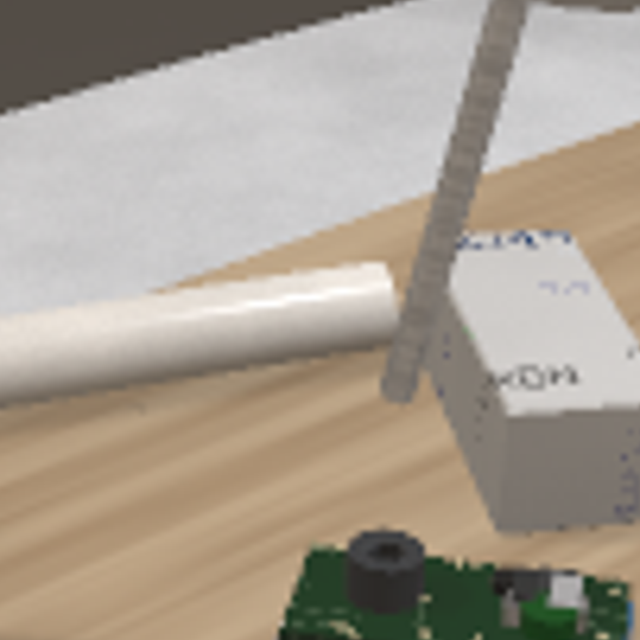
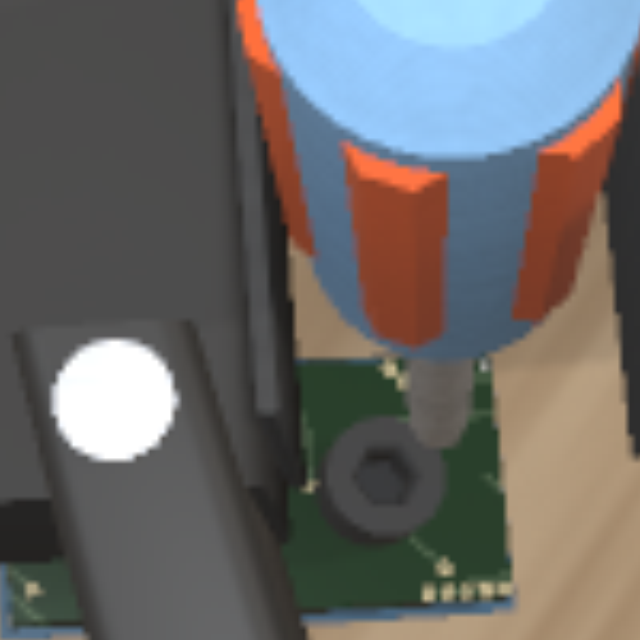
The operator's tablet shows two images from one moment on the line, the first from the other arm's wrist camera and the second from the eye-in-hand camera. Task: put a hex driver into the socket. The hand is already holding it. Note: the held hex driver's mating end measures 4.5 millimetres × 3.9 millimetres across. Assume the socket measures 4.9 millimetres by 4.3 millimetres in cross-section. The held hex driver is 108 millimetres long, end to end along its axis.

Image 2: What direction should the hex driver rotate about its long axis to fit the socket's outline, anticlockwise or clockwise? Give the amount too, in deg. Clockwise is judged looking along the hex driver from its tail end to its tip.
Can't tell exactly from this view: somewhere between 9° clockwise and 20° anticlockwise. A closer look or another angle would help.

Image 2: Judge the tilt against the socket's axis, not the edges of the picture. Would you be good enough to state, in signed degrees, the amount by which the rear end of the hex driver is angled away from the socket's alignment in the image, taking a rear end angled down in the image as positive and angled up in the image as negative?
+3°

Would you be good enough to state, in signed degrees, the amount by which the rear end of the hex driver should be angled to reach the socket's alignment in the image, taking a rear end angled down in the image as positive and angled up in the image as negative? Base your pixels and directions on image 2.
-3°

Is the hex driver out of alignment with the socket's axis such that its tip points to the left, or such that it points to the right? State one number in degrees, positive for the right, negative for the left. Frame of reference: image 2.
11

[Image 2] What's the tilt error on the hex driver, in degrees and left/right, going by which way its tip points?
11° right
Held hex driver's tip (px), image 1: (395, 397)
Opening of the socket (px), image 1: (386, 549)
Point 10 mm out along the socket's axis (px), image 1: (390, 481)
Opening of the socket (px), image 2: (386, 475)
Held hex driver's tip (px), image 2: (438, 422)
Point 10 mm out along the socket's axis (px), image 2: (409, 452)
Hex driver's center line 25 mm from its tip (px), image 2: (440, 365)
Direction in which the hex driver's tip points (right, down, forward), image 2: [-0.01, 0.29, 0.96]
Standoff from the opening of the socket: 22 mm
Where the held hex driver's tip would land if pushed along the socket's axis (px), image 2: (386, 475)
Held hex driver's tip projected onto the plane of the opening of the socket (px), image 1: (386, 550)
